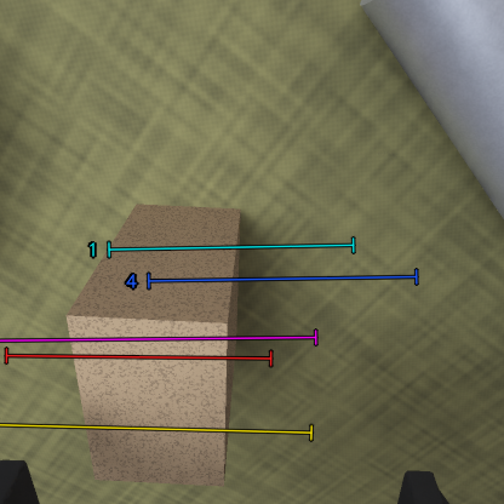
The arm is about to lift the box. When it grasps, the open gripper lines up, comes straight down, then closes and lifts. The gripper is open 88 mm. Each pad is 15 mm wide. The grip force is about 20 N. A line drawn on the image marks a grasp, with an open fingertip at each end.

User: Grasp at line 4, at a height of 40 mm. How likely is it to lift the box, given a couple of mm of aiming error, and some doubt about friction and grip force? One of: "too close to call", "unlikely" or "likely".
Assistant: unlikely
